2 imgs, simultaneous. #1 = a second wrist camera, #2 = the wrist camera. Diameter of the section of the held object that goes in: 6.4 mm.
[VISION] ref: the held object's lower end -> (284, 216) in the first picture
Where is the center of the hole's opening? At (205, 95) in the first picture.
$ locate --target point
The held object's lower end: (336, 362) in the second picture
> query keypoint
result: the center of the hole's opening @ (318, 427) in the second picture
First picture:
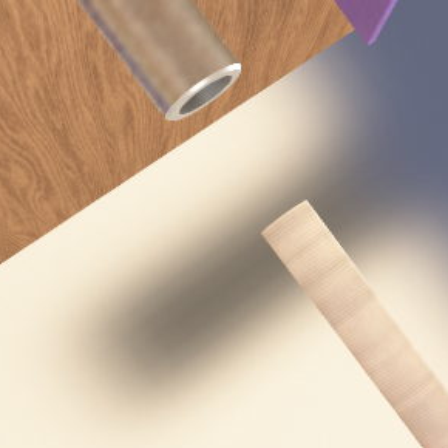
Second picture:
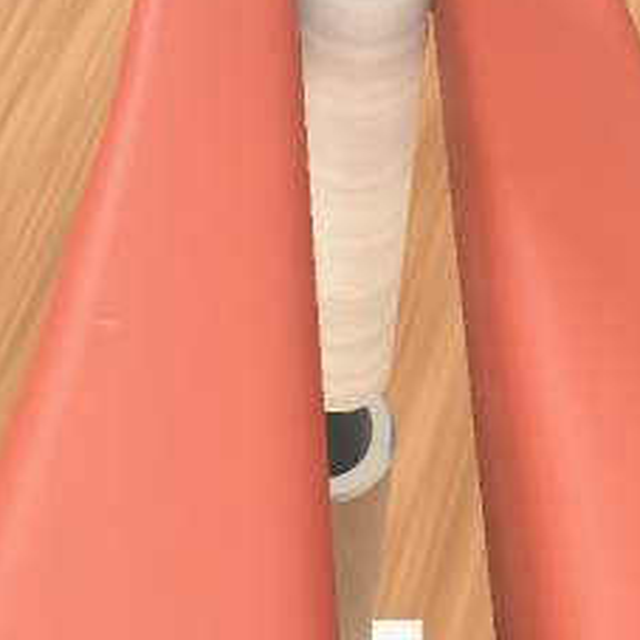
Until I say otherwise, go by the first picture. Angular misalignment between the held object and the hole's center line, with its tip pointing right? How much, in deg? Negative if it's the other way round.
0
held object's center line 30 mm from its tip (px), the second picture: (355, 73)
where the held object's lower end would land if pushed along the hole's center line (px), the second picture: (329, 478)

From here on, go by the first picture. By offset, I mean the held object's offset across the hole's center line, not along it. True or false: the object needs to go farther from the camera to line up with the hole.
True
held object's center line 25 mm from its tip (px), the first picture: (414, 390)
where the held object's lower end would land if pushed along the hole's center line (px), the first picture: (193, 95)
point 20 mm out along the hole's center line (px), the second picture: (326, 280)
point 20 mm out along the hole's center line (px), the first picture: (311, 236)
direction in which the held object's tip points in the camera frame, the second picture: [0.03, 0.63, 0.78]
